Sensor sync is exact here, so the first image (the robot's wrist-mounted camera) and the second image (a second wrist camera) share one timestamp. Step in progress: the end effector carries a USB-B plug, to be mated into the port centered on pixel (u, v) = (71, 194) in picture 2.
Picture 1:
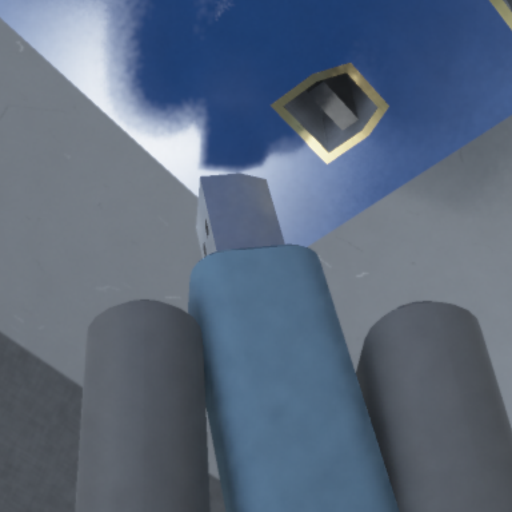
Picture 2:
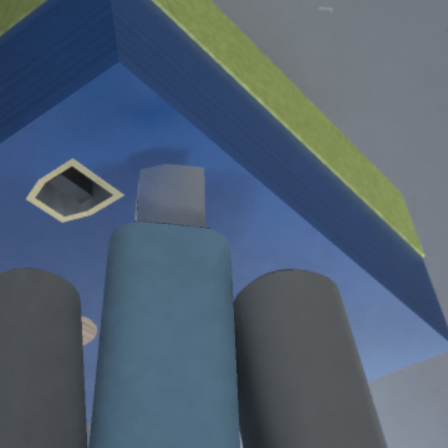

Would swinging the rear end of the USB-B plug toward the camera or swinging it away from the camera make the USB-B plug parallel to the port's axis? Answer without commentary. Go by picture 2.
away
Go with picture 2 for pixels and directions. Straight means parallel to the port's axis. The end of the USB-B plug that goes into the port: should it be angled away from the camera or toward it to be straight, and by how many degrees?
Toward the camera, 10°
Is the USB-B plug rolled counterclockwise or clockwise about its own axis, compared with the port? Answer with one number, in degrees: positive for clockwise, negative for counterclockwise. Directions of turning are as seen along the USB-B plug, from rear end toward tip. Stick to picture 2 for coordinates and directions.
44
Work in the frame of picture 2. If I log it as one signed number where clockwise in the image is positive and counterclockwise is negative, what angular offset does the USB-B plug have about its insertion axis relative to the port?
44°
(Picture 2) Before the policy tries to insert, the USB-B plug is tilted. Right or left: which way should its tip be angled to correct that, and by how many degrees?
Left, 8 degrees
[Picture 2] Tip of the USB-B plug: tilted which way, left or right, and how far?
8° to the right
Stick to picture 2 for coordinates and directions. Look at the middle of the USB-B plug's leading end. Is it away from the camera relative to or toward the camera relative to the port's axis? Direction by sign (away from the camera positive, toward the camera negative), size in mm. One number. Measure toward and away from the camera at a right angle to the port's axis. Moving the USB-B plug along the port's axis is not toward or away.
-6
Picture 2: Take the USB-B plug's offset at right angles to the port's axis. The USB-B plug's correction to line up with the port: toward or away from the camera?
Away
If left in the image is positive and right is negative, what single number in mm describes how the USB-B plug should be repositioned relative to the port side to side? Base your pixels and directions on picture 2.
+12 mm
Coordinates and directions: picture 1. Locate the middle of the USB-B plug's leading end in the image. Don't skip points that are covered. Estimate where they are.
(230, 198)
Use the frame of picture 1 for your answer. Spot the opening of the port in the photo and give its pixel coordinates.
(334, 110)
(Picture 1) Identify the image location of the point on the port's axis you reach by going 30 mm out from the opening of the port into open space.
(372, 296)
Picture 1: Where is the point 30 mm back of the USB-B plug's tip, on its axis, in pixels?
(290, 439)
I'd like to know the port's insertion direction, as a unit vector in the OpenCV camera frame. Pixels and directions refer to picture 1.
[0.02, -0.63, 0.77]
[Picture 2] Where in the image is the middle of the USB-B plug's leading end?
(168, 189)
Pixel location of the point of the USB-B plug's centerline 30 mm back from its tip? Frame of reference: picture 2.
(163, 394)
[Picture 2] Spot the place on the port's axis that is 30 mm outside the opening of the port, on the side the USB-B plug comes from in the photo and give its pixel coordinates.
(87, 406)
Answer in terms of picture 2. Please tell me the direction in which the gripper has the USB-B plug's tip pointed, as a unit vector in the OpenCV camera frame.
[0.11, -0.67, 0.73]
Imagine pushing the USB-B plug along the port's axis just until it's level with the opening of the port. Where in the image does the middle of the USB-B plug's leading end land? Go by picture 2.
(162, 151)
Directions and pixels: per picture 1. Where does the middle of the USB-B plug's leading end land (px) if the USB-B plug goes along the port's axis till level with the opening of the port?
(229, 166)
